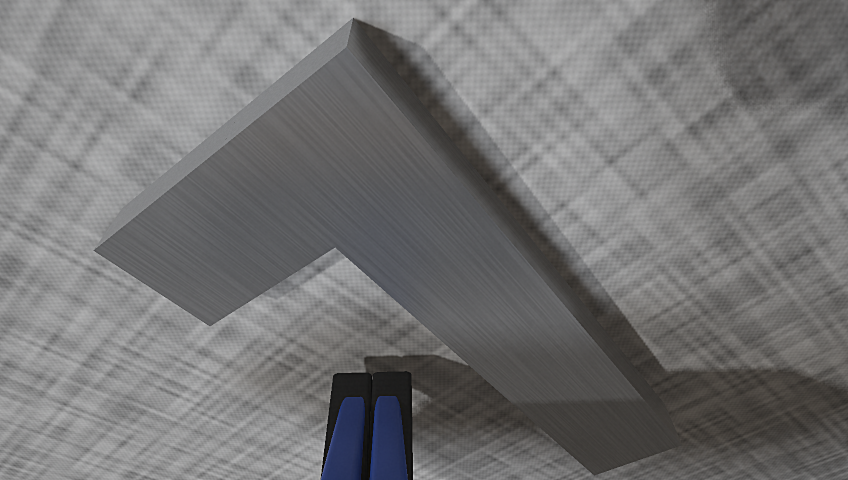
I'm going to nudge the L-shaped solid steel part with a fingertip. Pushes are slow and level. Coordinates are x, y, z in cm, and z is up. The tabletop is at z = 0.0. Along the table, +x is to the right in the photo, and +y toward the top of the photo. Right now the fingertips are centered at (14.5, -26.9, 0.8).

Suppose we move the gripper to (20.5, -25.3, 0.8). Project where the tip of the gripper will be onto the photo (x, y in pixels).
(628, 334)

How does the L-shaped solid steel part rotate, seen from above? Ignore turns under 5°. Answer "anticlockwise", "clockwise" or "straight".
anticlockwise

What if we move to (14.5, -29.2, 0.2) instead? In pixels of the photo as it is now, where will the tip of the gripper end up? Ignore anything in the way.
(376, 415)
